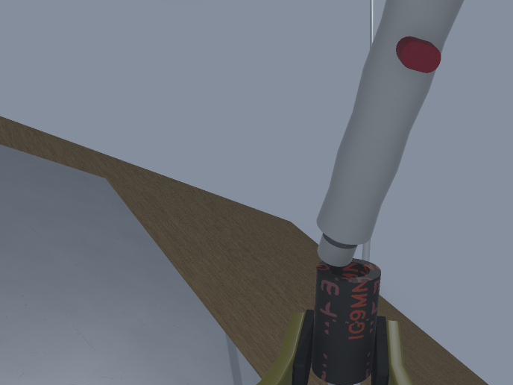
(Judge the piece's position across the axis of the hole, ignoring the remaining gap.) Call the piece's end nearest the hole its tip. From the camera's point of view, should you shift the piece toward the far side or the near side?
The near side
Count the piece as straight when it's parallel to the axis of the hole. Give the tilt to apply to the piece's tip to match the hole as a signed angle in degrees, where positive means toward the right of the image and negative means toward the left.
+13°
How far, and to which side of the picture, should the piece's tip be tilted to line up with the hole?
13° to the right
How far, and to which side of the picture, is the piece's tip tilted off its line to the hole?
13° to the left
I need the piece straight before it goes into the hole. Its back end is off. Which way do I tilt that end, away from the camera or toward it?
Away from the camera.
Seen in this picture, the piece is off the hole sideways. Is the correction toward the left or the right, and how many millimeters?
Toward the right, 3 mm
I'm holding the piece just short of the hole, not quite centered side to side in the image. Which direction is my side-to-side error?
Leftward.
